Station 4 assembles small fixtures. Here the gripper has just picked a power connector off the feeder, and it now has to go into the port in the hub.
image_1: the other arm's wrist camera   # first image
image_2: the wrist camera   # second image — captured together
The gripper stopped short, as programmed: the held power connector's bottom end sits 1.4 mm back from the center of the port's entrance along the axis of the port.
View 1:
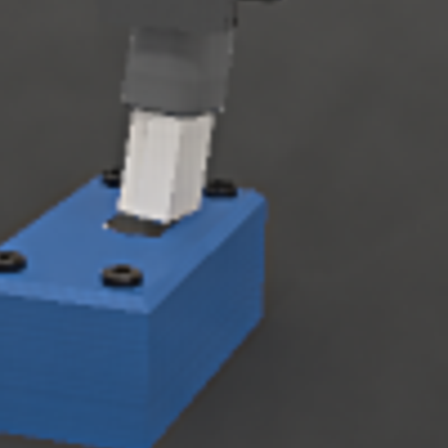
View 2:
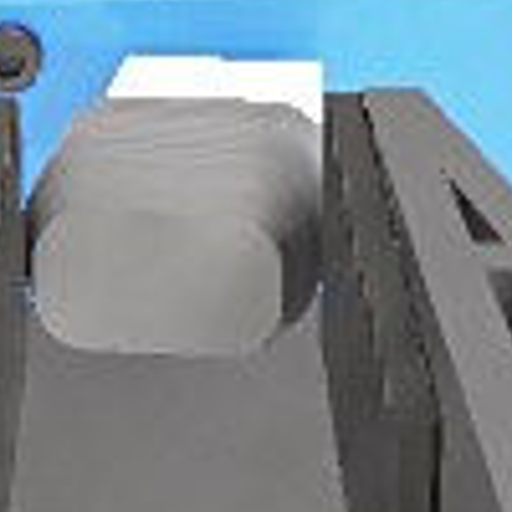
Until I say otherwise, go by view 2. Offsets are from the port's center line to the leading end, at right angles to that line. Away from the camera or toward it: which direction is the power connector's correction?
Away from the camera.
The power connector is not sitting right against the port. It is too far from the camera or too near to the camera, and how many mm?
Too near to the camera, by 1.6 mm.
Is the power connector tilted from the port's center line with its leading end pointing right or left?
right
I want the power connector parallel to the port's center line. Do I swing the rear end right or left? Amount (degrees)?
right, 8°
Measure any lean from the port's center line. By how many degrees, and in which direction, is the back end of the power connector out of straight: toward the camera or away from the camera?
5°, toward the camera
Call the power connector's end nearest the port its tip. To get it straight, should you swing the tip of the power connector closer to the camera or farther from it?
closer
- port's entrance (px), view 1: (145, 219)
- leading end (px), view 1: (156, 211)
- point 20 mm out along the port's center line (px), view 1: (148, 78)
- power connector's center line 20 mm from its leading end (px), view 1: (178, 69)
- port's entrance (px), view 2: (221, 123)
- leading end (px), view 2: (221, 109)
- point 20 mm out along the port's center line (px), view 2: (229, 237)
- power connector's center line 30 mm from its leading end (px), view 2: (167, 253)
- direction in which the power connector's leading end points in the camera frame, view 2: [0.14, -0.17, 0.97]
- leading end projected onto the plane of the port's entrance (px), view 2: (220, 102)
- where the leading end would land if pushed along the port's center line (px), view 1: (156, 220)
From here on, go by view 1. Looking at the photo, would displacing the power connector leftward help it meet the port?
Yes
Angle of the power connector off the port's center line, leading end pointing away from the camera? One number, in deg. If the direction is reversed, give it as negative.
-6
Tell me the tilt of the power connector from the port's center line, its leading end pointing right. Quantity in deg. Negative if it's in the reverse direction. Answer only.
-7
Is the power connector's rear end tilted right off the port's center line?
yes
